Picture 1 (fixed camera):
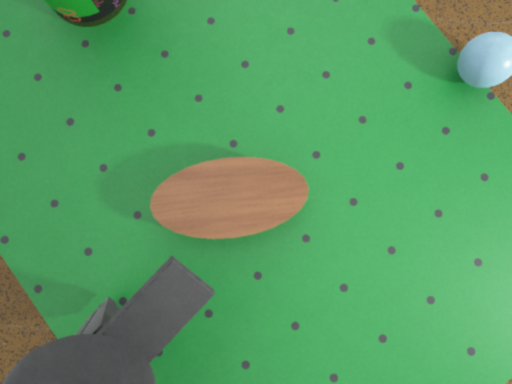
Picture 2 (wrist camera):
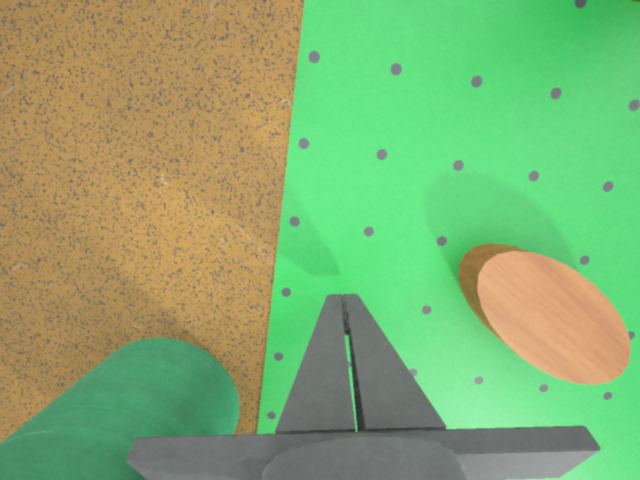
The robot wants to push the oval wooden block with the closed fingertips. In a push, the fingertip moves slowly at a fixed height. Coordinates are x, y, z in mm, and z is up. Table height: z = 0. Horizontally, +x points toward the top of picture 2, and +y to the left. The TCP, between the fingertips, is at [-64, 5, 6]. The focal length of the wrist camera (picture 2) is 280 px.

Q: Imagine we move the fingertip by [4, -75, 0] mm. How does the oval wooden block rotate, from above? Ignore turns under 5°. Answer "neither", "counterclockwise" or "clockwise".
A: clockwise

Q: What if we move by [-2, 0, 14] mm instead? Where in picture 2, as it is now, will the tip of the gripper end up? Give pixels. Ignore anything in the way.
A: [344, 313]
